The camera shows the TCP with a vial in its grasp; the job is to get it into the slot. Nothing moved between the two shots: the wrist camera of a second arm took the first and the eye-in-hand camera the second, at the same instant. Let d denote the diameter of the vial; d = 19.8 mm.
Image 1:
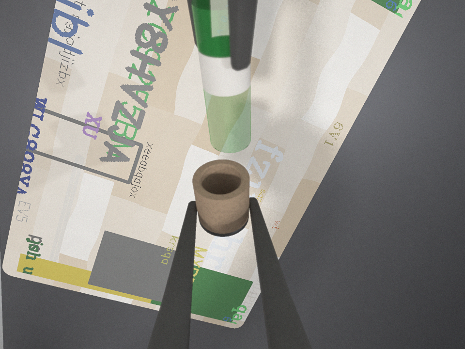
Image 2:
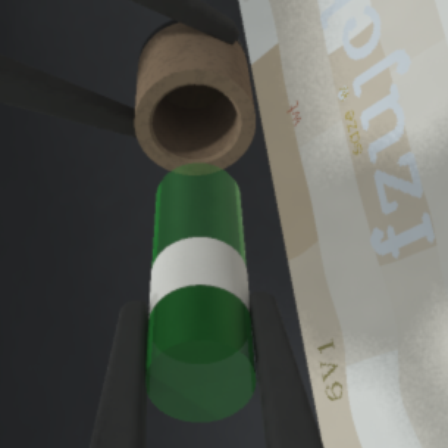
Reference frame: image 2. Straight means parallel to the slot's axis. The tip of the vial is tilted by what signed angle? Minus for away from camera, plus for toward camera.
-2°
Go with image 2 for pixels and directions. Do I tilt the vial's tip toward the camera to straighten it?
Yes.
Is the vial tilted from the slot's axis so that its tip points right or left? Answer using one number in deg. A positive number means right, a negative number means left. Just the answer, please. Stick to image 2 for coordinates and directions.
1
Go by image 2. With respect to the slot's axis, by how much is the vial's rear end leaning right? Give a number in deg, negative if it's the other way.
-1
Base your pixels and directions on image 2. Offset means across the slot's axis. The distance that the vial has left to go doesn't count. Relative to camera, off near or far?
Far
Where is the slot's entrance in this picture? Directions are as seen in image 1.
[221, 178]
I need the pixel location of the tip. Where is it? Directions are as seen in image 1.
[230, 140]
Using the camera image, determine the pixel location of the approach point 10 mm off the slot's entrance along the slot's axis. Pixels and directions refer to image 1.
[219, 164]
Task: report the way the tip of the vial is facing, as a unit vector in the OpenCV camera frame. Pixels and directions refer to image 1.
[0.05, 0.68, 0.73]
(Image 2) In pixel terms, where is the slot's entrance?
[195, 124]
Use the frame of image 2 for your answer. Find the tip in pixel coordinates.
[198, 196]
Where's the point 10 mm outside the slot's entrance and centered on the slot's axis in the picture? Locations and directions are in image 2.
[196, 145]
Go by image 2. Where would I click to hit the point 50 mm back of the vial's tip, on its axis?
[200, 338]
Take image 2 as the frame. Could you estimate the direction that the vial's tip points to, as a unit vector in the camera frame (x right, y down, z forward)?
[-0.04, -0.53, 0.85]
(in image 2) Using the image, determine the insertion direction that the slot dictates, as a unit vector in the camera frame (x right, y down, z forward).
[-0.06, -0.56, 0.83]
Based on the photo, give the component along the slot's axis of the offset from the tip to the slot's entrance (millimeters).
21.9 mm
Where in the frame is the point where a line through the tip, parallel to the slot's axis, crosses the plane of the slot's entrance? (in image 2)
[196, 148]
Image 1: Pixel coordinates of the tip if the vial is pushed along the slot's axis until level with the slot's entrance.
[232, 173]
